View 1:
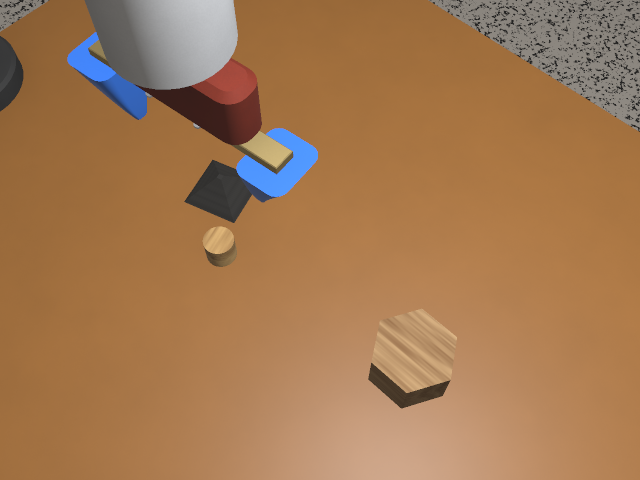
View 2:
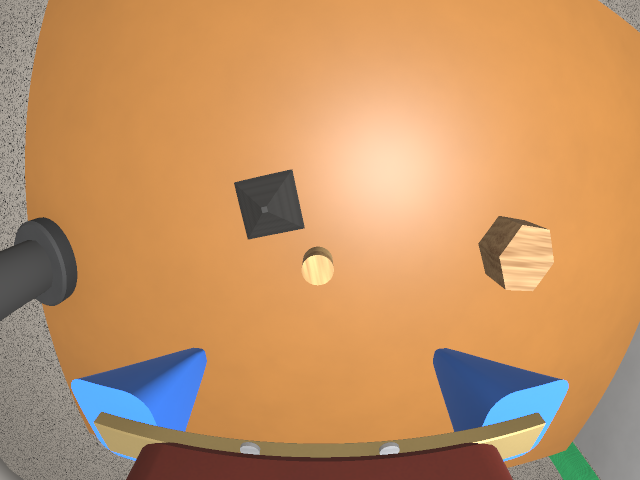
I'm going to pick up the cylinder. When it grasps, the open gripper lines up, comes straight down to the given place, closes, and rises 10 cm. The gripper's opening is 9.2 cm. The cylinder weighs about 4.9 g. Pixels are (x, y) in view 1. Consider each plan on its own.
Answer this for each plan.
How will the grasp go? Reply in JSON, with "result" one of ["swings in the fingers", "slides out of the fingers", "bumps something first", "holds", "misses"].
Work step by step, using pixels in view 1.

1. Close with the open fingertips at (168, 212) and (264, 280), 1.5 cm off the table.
Way in: clear.
The fingers overlap it by 0.6 cm from their tips.
Width at the pads: 2.1 cm
Once gripped, the pads press on it head-on.
Weight: about 4.9 g
Center of mass: (220, 246), 0.3 cm horizontally from the middle of where it's gripped
The pads can hold that.
Answer: {"result": "holds"}

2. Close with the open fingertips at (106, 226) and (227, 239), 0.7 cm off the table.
Way in: a finger hits the cylinder at (224, 234).
Answer: {"result": "bumps something first"}

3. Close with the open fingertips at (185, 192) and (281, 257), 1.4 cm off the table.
Way in: clear.
Between the pads: nothing. They close 0.3 cm to the side of it.
Answer: {"result": "misses"}

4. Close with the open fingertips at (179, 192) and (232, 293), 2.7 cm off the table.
Way in: clear.
Between the pads: nothing. They close 0.7 cm short of it.
Answer: {"result": "misses"}

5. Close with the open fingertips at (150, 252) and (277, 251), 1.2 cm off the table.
Way in: clear.
The fingers overlap it by 0.8 cm from their tips.
Width at the pads: 2.2 cm
Once gripped, the pads press on it head-on.
Weight: about 4.9 g
Center of mass: (220, 246), 0.5 cm horizontally from the middle of where it's gripped
The pads can hold that.
Answer: {"result": "holds"}

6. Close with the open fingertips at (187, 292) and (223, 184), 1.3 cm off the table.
Way in: a finger hits the pyramid at (221, 175).
Answer: {"result": "bumps something first"}
